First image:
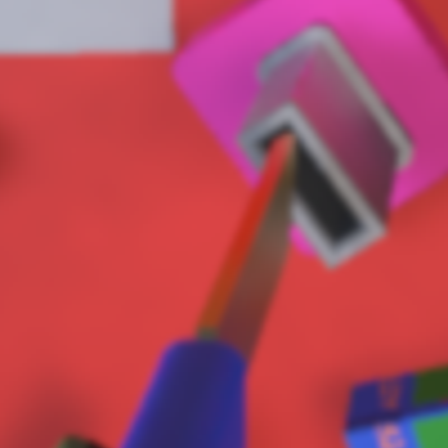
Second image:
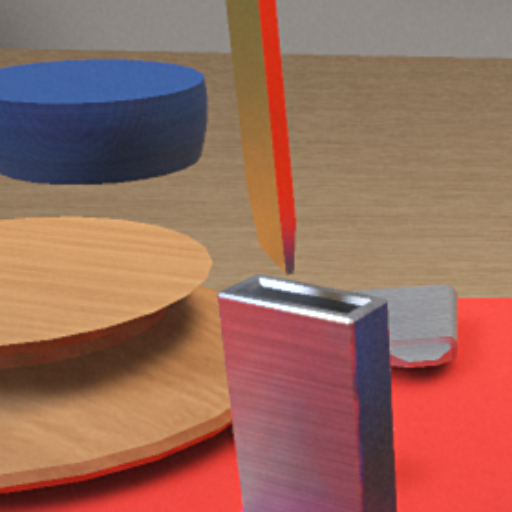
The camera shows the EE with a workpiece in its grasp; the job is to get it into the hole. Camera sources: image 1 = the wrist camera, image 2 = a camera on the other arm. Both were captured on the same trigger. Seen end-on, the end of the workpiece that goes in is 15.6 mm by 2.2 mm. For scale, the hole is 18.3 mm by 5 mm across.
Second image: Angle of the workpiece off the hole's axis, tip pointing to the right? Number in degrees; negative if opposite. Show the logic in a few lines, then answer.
Tip at [276, 259]
30 mm back along its center line: [254, 43]
If it were straight, that would be at [255, 41]
The difference has a component of 1.7 px to the left
At about 7.74 px/mm, that's 1.7 / 7.74 = 0.2 mm
Its rear end leans asin(0.2 / 30) = 0° that way
Final answer: 0

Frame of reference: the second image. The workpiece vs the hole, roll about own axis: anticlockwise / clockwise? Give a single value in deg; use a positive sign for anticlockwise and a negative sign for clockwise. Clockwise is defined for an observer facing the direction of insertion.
-37

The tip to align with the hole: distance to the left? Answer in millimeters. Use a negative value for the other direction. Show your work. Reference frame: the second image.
Tip at [276, 259], hole at [302, 295]
Gap along the axis ≈ 5.0 mm
Pushed straight in, it lands at [279, 291]
Its miss has a component of 22.3 px to the left
Scale that way ≈ 6.91 px/mm
Offset = 22.3 / 6.91 = 3.2 mm
Final answer: -3.2
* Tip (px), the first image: [289, 177]
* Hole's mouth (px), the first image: [310, 187]
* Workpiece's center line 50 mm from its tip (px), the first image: [231, 330]
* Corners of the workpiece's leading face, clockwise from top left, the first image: [286, 134], [294, 134], [293, 219], [285, 219]
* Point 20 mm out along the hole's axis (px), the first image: [296, 233]
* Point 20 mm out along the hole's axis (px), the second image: [290, 158]
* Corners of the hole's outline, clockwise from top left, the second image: [240, 290], [260, 280], [364, 300], [345, 311]
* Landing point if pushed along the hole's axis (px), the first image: [293, 167]

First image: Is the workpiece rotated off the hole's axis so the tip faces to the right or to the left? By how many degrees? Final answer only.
0 degrees
